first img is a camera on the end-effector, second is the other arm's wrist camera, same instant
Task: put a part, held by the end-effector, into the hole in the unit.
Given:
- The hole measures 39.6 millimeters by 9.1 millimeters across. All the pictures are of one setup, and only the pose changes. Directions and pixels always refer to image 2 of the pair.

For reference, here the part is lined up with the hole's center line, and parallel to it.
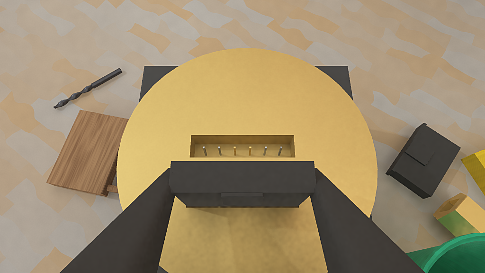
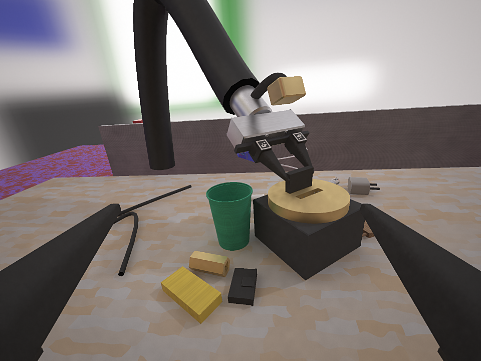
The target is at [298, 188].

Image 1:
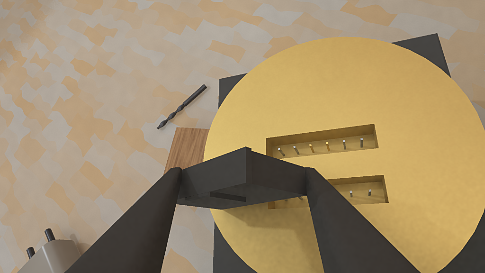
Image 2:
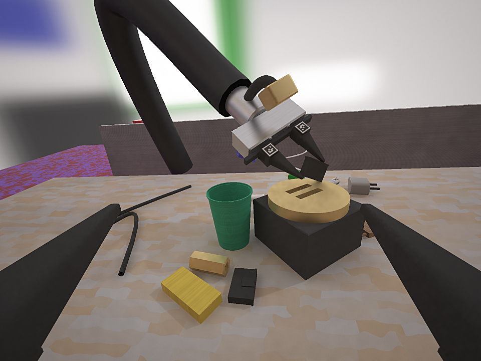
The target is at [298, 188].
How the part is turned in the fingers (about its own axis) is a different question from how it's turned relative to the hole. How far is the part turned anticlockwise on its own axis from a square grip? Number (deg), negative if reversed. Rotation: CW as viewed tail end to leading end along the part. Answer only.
0
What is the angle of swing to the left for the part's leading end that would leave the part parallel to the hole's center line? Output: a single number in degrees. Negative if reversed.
-18
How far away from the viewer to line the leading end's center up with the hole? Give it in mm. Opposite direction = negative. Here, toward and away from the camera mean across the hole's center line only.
-14.6
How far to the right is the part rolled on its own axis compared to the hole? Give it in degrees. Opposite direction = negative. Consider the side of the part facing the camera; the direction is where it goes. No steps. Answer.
0

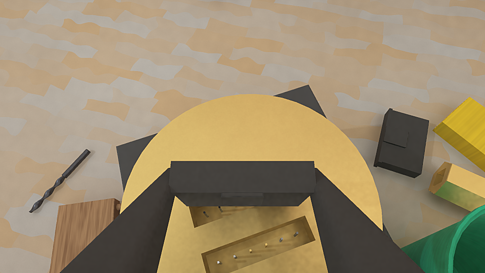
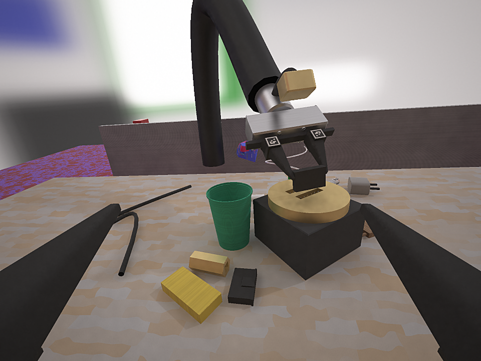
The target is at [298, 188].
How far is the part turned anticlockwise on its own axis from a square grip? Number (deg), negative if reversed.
0
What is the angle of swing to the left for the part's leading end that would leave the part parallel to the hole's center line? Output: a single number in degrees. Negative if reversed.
+4
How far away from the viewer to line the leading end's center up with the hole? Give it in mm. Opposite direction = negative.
+12.6
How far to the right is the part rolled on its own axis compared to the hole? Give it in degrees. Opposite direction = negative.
-19

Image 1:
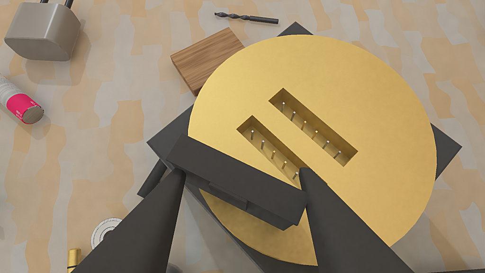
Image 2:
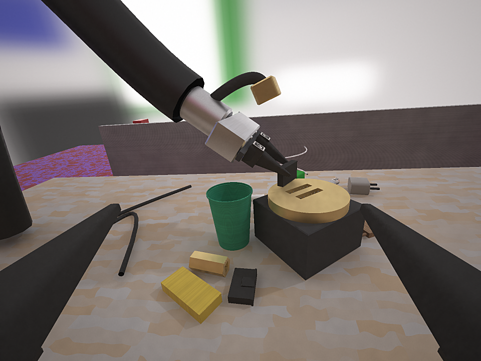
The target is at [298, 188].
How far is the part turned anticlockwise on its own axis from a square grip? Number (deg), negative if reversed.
-26
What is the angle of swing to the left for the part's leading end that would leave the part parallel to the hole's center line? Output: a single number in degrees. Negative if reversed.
0
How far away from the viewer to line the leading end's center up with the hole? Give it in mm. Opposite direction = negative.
-16.3
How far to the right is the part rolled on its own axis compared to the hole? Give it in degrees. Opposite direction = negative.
+19
